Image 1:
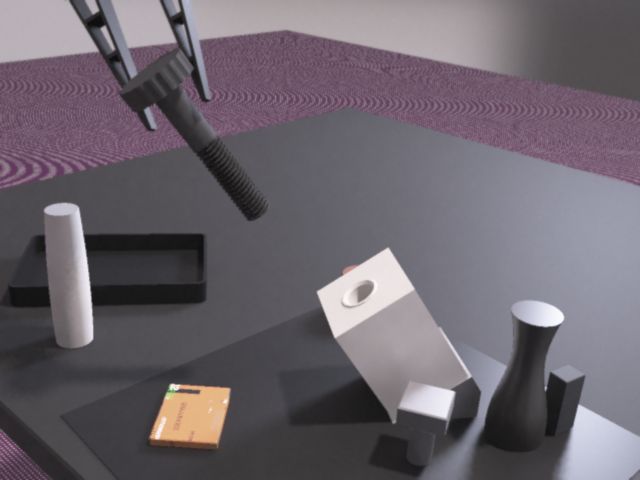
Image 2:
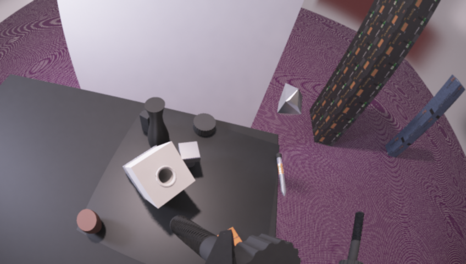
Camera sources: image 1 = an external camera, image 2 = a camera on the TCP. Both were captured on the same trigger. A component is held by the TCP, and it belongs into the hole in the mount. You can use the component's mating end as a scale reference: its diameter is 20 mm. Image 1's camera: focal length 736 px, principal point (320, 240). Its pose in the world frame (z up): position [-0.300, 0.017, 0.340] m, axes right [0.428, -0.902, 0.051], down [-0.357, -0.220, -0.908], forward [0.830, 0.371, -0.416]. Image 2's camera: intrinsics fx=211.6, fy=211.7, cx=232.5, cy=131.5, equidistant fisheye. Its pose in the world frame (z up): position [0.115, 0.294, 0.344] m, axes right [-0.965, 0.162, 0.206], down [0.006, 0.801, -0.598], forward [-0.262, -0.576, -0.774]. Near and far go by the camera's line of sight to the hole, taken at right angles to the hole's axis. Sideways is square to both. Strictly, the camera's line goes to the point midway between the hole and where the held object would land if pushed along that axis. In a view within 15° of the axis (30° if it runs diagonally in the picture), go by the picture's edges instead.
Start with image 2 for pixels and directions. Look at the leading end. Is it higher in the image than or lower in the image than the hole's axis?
Lower

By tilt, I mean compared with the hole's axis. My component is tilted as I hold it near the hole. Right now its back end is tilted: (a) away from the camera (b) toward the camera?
a

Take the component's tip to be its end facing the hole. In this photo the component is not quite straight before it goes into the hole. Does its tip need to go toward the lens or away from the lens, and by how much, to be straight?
Away from the lens, 1.8°

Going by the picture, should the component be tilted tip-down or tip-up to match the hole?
tip-down

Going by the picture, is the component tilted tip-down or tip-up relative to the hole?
tip-up
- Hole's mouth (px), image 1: (358, 292)
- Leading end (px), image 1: (258, 212)
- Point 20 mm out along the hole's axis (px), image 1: (345, 271)
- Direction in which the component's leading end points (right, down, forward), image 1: [0.53, 0.72, 0.44]
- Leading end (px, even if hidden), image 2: (179, 224)
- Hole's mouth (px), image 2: (166, 176)
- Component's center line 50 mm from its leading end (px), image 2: (203, 242)
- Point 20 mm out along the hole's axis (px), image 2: (171, 176)
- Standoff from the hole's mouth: 78.4 mm
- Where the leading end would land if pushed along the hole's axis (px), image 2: (158, 209)
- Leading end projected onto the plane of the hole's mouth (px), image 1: (314, 291)
